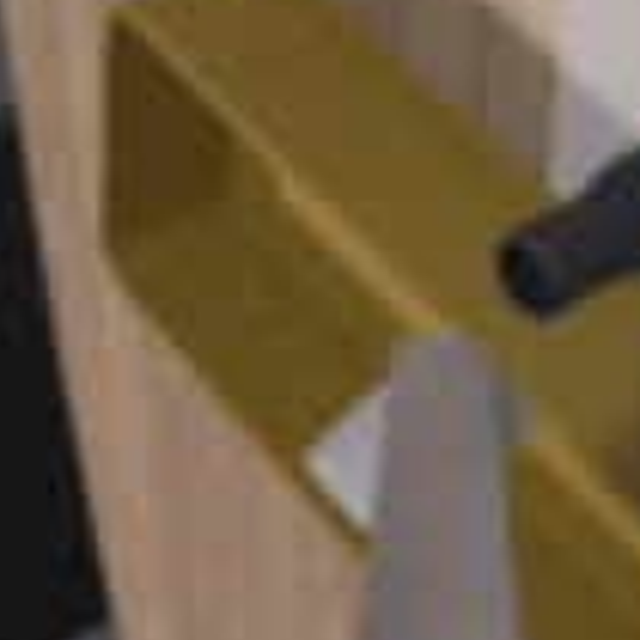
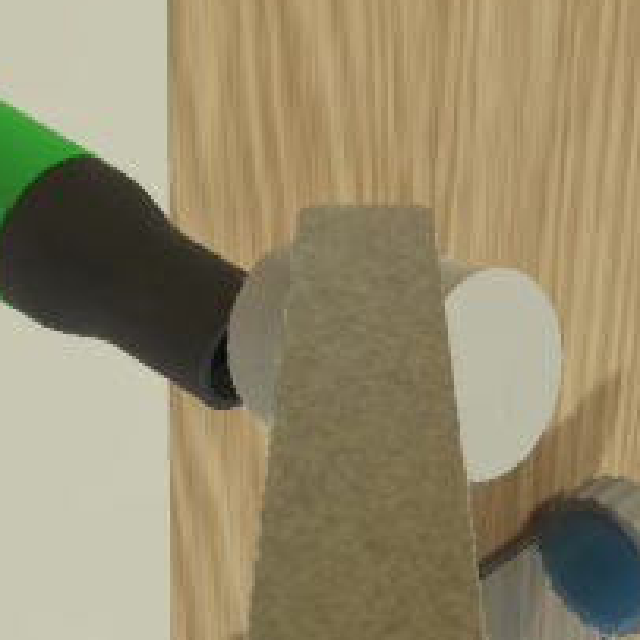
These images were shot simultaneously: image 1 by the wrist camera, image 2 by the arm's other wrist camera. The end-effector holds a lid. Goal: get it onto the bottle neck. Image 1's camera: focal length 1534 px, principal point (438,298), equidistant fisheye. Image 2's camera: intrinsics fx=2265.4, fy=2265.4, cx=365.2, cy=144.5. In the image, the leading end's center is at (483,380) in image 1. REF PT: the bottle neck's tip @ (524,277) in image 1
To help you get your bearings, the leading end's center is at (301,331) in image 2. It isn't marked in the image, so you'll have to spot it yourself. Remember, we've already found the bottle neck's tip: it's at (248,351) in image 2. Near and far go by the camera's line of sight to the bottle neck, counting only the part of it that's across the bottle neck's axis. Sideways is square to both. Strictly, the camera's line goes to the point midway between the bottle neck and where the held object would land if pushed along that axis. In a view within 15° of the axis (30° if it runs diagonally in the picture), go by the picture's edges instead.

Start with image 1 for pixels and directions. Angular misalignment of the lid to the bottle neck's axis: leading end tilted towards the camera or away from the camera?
towards
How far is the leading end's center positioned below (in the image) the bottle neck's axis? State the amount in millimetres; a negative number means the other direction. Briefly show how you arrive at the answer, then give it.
Leading end at (483,380), bottle neck at (524,277)
Gap along the axis ≈ 8.8 mm
Pushed straight on, it lands at (537,349)
Its miss has a component of 68.8 px down in the image
Scale that way ≈ 8.49 px/mm
Offset = 68.8 / 8.49 = 8.1 mm
=> +8.1
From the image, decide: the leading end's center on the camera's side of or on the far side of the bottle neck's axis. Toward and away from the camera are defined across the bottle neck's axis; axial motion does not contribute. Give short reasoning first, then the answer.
Image 1: leading end at (483,380), bottle neck at (524,277)
Image 2: leading end at (301,331), bottle neck at (248,351)
Let g be the gap along the axis, d the offset away from image 1's camera, and s the offset downward in image 1
s ≈ 8.1 mm
In image 1 it looks 9.8 mm out along the axis: 0.81 g + 0.58 d - 0.02 s = 9.8
In image 2 it looks -3.5 mm across the axis (down is positive): -0.99 d + 0.15 s = -3.5
Solving: g = 8.9 mm, d = 4.8 mm
=> far side
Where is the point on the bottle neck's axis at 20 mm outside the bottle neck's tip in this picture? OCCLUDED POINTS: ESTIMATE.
(393,348)
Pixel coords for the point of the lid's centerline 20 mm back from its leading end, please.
(362,500)
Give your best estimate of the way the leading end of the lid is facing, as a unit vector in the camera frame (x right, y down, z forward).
[0.69, -0.66, 0.30]
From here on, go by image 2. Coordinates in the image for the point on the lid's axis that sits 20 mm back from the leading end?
(482,372)
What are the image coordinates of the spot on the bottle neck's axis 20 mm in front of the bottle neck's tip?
(427,461)
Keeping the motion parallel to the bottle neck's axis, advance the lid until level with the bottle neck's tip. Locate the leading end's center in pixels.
(222,284)
